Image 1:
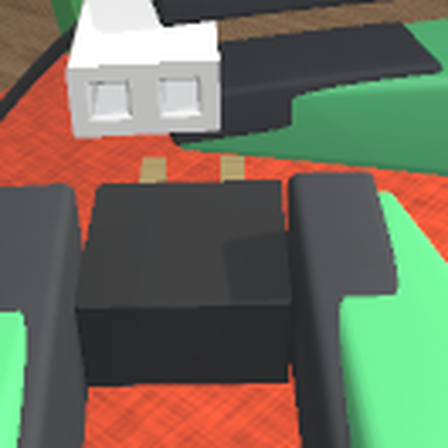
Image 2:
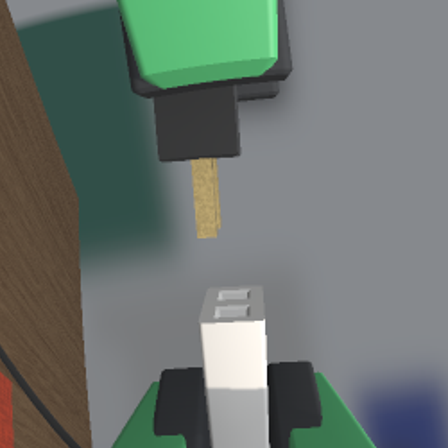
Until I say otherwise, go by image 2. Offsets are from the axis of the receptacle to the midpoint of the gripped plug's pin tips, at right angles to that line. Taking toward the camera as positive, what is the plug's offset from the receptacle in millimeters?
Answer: 5.2 mm

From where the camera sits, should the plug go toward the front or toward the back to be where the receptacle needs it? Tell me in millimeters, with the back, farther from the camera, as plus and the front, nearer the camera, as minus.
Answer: +5.2 mm

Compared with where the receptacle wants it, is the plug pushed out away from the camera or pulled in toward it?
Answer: Pulled in

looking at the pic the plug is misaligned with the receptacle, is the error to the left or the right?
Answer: to the left

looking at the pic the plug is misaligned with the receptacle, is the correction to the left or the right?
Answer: to the right

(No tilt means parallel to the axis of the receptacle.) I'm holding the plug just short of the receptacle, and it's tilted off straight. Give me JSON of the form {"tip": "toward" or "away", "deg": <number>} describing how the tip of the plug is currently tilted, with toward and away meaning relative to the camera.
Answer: {"tip": "toward", "deg": 2}

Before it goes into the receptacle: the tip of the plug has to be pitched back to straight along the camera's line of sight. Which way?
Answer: Away from the lens

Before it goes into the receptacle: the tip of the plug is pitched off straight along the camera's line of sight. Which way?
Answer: Toward the lens
